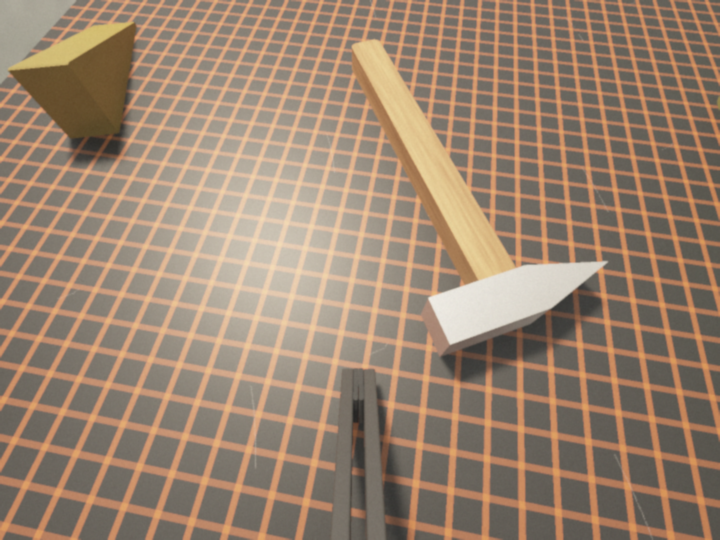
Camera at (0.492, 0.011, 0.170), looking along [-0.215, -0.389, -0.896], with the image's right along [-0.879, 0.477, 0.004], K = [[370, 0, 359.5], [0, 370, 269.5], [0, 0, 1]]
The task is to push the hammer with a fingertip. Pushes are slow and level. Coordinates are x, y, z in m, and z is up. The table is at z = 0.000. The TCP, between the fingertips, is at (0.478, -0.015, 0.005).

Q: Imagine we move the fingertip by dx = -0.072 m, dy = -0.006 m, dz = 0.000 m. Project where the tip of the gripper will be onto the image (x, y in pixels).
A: (485, 294)

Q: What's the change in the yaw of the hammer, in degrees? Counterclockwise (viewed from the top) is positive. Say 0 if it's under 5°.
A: 10
